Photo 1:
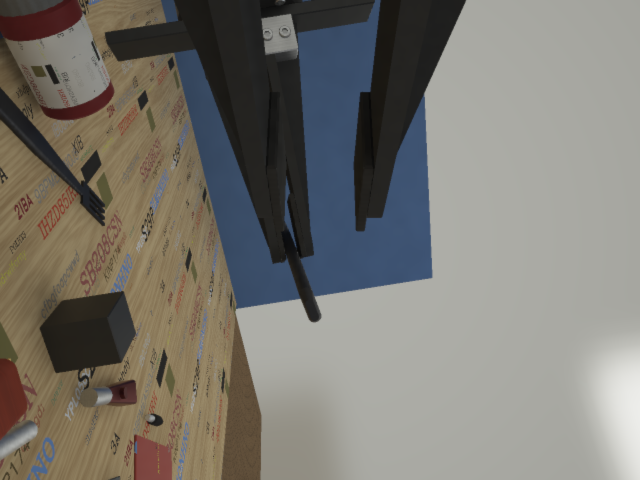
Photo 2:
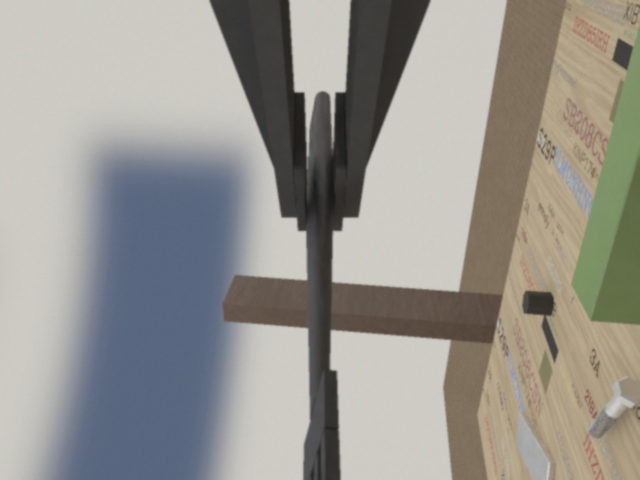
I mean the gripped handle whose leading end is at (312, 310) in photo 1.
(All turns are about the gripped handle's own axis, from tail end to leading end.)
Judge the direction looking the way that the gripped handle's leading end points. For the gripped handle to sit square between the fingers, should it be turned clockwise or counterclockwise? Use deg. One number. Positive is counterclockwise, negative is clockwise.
10

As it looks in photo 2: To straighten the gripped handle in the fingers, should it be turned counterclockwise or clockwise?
Counterclockwise

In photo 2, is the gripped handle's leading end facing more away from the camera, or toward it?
Away

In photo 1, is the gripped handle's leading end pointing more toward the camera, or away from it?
Toward
